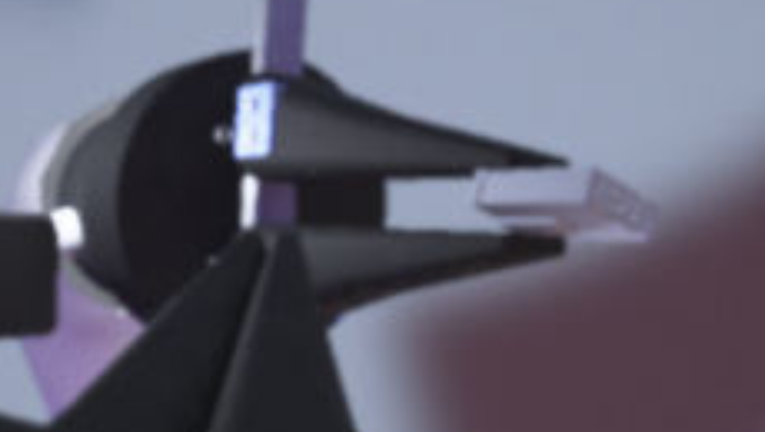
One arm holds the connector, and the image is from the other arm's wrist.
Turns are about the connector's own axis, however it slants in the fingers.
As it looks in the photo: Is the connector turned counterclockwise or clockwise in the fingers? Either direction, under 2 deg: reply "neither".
clockwise
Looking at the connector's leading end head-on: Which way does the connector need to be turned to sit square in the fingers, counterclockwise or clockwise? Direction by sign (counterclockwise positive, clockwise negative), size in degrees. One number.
16.9
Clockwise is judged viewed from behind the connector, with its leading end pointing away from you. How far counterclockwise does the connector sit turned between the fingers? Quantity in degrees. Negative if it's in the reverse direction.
16.9
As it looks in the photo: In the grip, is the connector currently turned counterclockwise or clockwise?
clockwise
